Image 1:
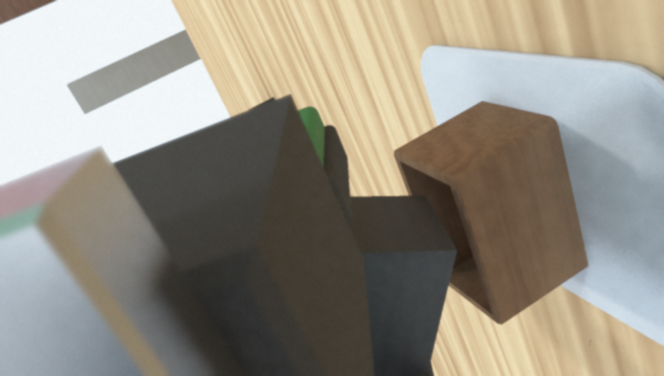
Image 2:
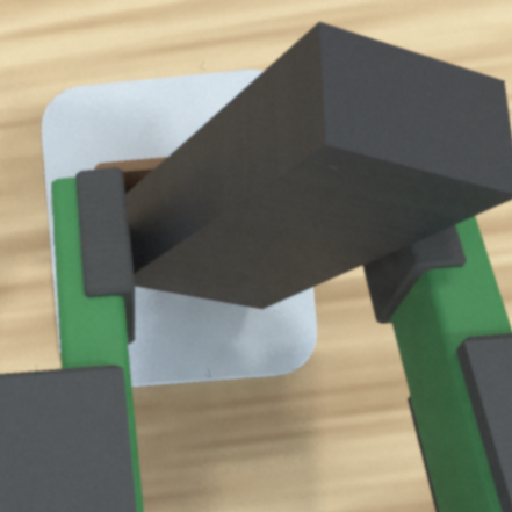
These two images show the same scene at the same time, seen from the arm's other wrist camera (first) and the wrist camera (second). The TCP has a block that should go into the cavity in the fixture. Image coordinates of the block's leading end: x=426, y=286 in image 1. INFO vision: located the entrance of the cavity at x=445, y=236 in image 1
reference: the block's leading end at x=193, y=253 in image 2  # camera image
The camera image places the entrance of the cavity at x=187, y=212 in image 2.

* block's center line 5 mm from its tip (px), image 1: x=398, y=287
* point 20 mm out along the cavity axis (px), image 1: x=358, y=290
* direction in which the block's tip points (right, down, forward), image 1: [0.99, -0.01, 0.17]
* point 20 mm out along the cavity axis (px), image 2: x=199, y=197
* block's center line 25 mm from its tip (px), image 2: x=277, y=201
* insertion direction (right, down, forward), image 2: [0.06, 0.04, 1.00]
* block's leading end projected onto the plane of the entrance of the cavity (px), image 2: x=187, y=257
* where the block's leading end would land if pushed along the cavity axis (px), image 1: x=473, y=257
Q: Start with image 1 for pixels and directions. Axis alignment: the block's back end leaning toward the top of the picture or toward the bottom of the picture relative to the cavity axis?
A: up
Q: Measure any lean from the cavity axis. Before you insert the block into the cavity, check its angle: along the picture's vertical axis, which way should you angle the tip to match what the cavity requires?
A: Up
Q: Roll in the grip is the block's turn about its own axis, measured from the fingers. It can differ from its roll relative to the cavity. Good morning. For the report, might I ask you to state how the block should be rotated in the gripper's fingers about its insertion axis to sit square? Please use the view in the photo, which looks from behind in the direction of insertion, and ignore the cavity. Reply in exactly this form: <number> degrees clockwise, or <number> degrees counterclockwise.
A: 8 degrees counterclockwise
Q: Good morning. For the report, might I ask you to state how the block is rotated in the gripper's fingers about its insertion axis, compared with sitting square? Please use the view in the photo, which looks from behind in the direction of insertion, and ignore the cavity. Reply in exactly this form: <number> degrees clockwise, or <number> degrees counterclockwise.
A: 8 degrees clockwise
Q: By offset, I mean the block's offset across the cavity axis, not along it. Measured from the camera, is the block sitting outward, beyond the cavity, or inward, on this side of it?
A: Inward
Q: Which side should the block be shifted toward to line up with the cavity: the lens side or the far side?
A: the far side
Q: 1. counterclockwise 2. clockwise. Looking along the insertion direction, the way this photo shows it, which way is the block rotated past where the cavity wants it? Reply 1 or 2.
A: 2
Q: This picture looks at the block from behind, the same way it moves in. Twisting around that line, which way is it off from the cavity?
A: Clockwise.
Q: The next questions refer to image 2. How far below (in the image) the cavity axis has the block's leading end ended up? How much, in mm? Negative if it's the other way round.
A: 8.6
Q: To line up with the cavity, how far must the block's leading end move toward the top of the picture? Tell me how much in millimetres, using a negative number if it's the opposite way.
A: 8.6
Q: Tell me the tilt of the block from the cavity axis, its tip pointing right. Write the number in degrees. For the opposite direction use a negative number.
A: -24
